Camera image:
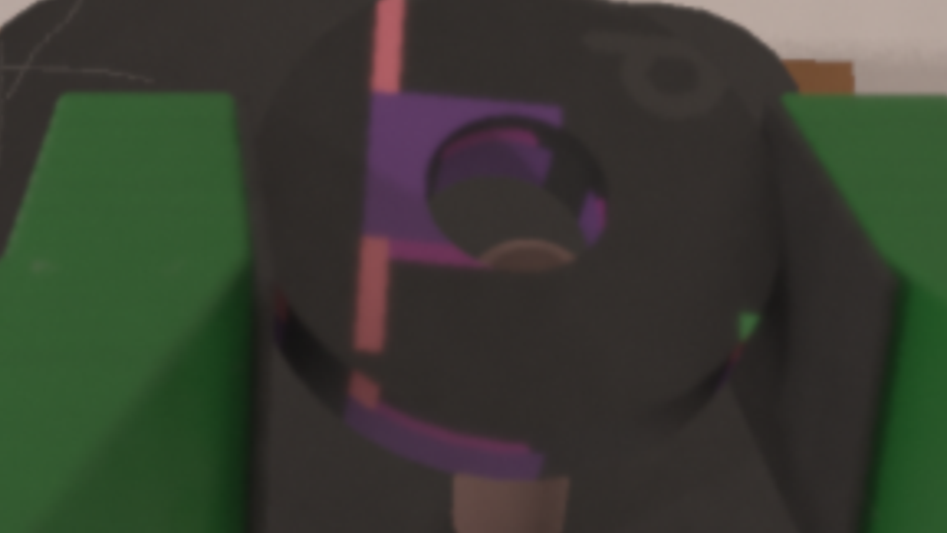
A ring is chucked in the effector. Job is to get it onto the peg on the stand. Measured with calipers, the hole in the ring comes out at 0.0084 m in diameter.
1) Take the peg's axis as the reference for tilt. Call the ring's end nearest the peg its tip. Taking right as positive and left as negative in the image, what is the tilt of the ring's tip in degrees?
-6°
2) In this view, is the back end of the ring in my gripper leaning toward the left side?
No
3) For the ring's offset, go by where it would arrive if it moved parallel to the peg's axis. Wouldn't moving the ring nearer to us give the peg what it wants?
No
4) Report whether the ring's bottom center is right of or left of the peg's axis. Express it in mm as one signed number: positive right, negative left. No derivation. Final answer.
-1.6
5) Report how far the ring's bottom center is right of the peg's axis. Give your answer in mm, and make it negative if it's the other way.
-1.6
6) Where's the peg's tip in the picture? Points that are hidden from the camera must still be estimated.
(529, 284)
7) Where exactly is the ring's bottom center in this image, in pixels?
(499, 250)
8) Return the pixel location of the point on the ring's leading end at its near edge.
(478, 480)
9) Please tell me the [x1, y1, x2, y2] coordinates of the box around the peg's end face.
[484, 246, 575, 323]
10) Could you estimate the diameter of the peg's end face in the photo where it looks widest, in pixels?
91
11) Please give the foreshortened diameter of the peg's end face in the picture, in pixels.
77
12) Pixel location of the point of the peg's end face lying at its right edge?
(575, 288)
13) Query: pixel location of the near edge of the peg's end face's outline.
(526, 323)
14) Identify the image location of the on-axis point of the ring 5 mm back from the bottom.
(514, 196)
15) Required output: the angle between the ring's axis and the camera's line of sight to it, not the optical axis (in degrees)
31
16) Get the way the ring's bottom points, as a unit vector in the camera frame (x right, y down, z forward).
[0.00, 0.51, 0.86]
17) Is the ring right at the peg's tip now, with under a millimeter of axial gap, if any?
No
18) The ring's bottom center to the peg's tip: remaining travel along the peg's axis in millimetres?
10.9 mm
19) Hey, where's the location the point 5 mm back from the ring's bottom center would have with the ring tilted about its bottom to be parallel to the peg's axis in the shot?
(503, 193)
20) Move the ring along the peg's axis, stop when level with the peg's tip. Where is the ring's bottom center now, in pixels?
(491, 362)
